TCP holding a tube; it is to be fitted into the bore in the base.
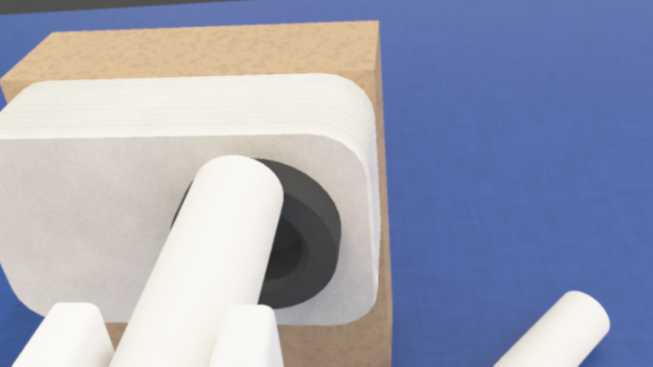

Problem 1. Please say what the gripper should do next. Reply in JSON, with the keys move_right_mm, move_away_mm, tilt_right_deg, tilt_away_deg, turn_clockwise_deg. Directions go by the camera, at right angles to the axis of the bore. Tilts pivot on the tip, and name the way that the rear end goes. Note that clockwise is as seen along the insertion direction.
{"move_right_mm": 6.3, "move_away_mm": 20.0, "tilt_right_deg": 0, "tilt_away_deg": 0, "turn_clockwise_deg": 0}
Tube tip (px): (238, 192)
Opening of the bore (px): (253, 251)
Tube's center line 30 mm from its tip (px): (195, 314)
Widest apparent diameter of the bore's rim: 98 px
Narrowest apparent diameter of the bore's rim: 72 px
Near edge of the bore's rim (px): (265, 215)
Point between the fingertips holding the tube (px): (177, 364)
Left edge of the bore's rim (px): (205, 237)
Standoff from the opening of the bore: 0.7 cm
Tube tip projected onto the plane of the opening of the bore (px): (246, 171)
